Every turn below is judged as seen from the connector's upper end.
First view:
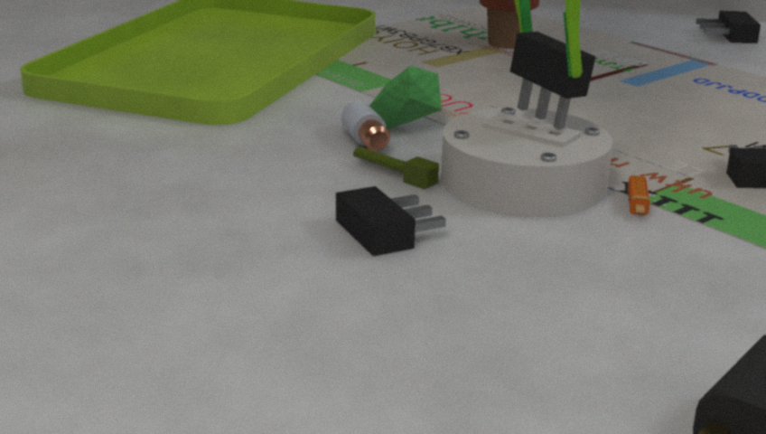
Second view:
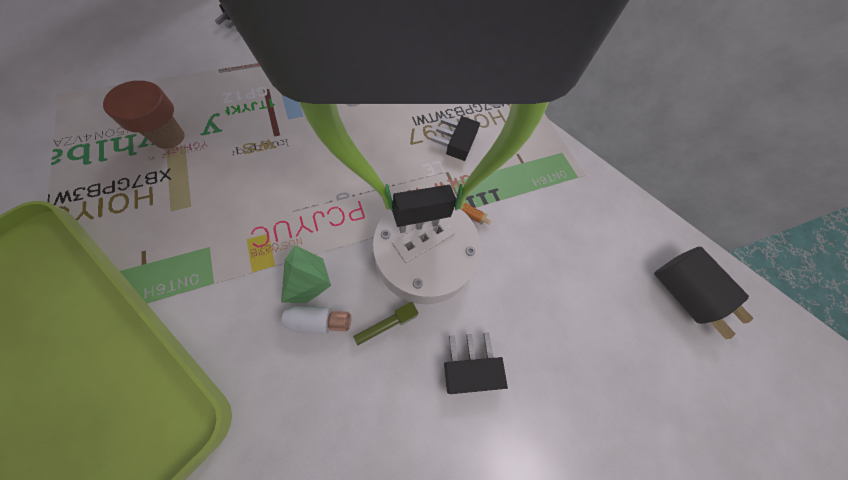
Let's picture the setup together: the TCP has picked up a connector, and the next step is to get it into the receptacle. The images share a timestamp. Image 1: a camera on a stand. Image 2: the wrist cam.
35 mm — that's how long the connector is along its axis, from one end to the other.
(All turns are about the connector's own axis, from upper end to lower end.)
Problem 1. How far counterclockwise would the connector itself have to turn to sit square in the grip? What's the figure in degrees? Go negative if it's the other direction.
-17
